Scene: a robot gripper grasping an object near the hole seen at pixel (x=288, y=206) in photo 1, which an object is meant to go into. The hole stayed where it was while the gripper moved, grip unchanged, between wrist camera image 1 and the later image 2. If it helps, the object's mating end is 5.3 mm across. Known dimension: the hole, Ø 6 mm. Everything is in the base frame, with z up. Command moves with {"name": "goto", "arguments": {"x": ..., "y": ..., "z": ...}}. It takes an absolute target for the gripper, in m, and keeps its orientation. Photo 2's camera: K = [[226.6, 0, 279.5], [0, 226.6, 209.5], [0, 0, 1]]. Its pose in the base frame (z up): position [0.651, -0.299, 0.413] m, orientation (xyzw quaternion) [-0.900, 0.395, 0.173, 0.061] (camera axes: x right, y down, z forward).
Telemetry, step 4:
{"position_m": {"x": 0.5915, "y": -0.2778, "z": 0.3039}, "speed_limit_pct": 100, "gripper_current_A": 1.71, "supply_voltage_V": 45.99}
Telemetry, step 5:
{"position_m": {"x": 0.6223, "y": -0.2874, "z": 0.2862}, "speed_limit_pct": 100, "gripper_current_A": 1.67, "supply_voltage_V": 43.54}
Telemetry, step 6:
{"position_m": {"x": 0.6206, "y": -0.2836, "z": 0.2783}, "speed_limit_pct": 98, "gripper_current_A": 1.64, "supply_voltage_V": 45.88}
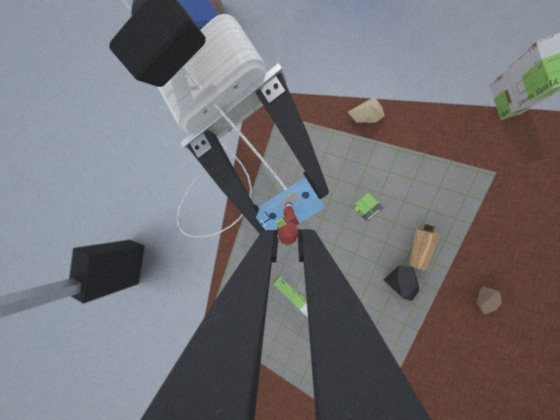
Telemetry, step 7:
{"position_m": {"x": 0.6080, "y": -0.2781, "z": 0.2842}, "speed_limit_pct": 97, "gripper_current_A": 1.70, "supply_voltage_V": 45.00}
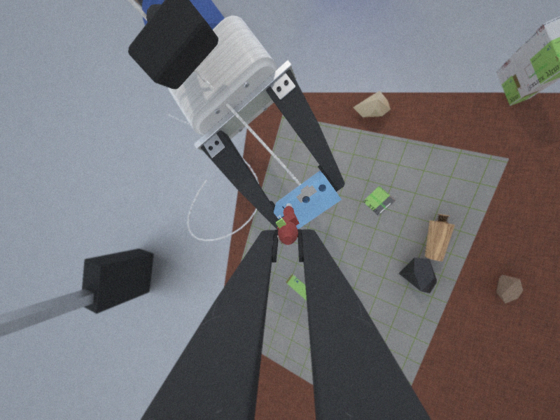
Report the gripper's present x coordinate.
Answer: 0.6080

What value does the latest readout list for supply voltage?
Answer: 45.00 V
